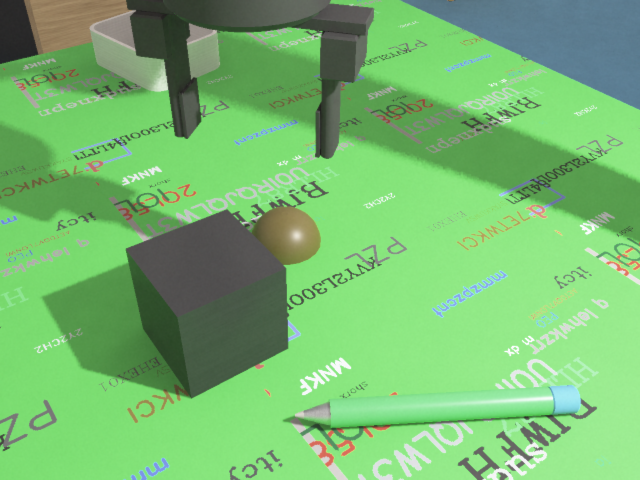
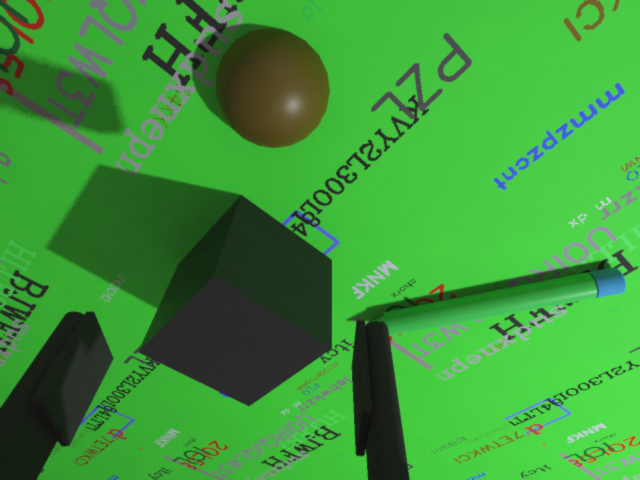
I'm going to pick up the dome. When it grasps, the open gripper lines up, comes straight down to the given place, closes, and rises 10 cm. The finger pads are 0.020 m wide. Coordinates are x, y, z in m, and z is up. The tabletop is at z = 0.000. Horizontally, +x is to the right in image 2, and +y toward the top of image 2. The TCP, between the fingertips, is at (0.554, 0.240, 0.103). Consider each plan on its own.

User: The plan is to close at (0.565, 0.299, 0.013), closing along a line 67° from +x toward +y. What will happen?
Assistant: A finger hits the dome on the way in.

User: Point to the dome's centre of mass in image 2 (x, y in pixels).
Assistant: (270, 97)

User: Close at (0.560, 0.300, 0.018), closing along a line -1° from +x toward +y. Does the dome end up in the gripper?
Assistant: No.
